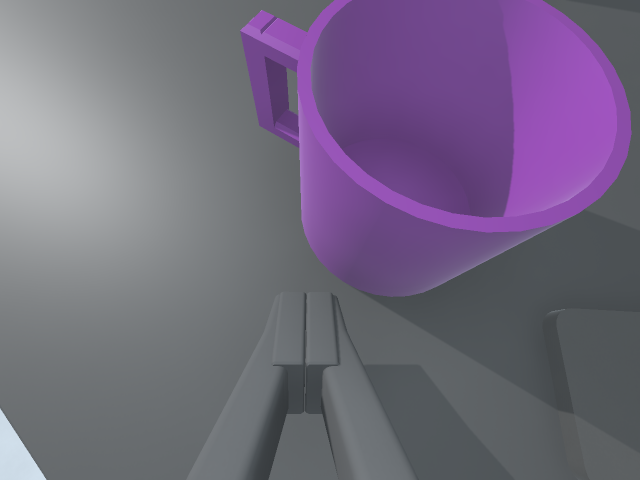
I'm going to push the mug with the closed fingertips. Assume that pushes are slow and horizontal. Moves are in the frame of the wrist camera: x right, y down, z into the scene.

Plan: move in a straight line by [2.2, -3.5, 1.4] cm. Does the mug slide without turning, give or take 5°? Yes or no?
Yes
